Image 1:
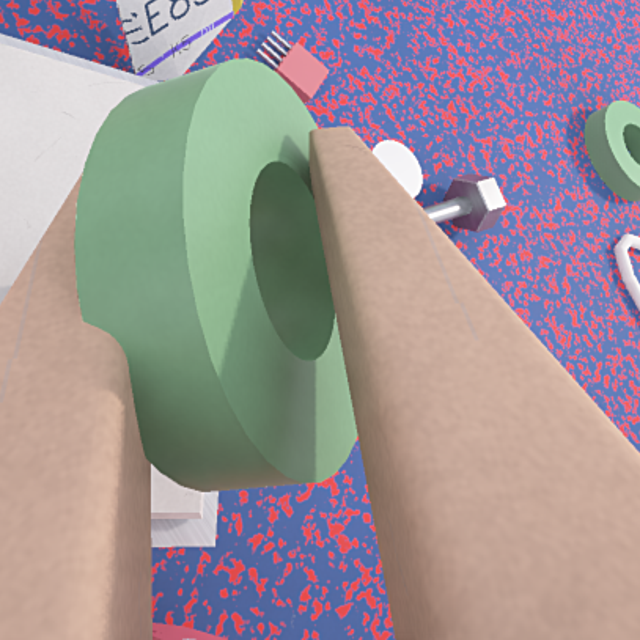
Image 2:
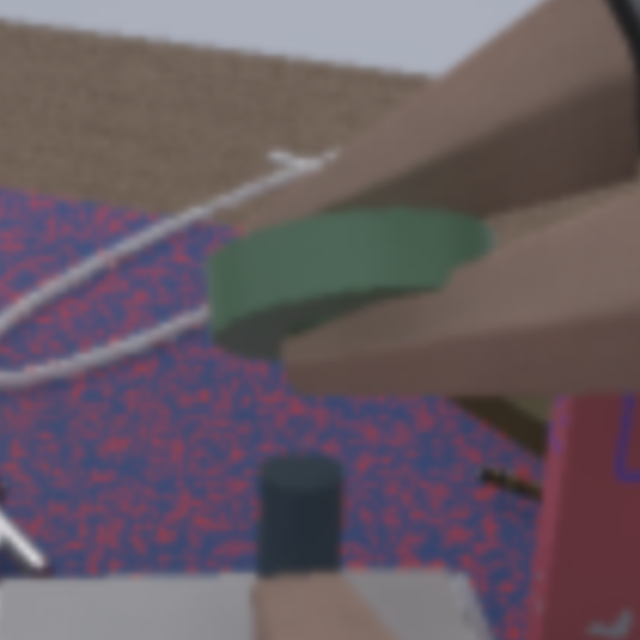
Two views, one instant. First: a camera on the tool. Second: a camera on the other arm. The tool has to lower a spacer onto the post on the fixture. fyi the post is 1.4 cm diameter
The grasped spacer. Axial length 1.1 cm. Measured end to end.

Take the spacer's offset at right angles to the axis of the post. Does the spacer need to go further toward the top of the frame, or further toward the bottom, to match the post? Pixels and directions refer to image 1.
Further toward the top

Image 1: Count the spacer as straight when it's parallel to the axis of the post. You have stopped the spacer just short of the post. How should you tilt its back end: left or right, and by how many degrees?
Left, 34°
